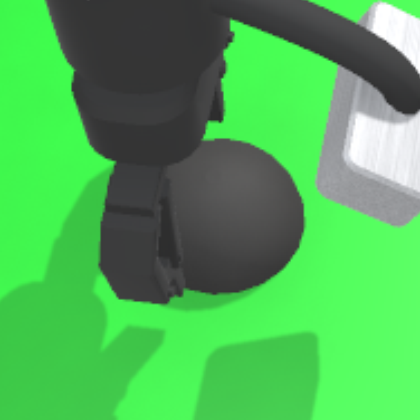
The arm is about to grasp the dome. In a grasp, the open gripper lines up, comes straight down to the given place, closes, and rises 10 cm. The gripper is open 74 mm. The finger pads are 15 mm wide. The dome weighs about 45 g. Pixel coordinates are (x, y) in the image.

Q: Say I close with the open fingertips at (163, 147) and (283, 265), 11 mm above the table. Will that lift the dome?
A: Yes.
